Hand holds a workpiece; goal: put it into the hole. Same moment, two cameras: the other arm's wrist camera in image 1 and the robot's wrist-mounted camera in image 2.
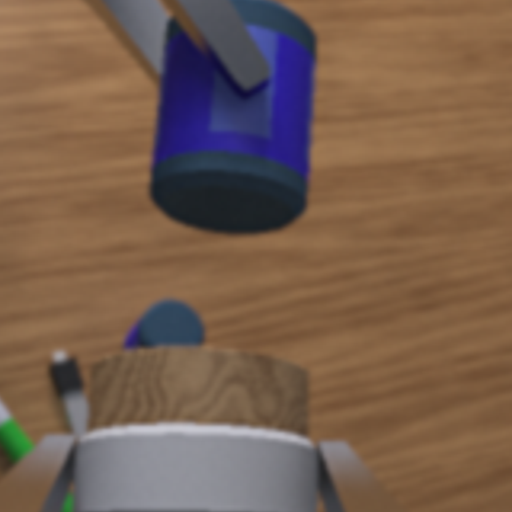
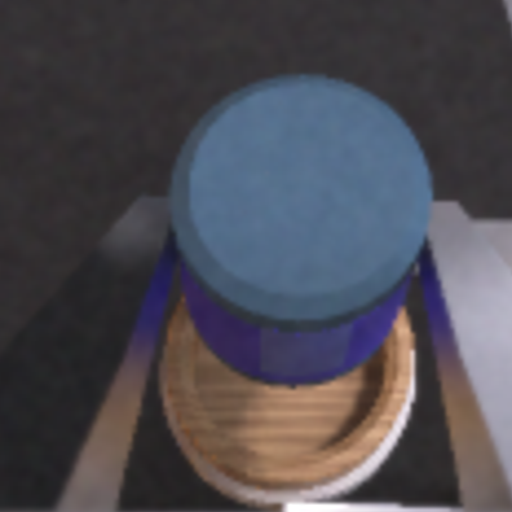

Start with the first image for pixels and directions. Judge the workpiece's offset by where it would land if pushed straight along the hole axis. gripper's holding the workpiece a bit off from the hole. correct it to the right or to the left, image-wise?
to the left
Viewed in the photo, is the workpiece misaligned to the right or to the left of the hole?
Right
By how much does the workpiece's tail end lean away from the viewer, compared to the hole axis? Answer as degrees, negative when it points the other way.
-1
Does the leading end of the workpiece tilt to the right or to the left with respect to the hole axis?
Left
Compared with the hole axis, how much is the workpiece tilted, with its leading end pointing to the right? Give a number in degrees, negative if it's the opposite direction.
-3
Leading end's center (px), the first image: [227, 212]
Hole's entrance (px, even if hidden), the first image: [201, 371]
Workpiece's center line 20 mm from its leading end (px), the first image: [235, 108]
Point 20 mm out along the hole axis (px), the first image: [205, 258]
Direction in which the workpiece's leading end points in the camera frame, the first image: [-0.06, 0.97, -0.24]
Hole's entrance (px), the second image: [290, 353]
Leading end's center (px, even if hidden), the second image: [294, 282]
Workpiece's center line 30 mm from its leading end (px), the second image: [301, 204]
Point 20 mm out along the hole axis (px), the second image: [291, 324]
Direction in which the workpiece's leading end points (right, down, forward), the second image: [-0.10, 0.47, 0.88]
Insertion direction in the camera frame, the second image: [-0.09, 0.43, 0.90]
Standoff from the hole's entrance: 28.7 mm
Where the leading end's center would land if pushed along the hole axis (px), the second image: [292, 329]
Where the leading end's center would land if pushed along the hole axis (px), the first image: [222, 371]
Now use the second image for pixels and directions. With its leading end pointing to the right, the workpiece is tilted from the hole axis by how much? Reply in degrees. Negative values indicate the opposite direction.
-1
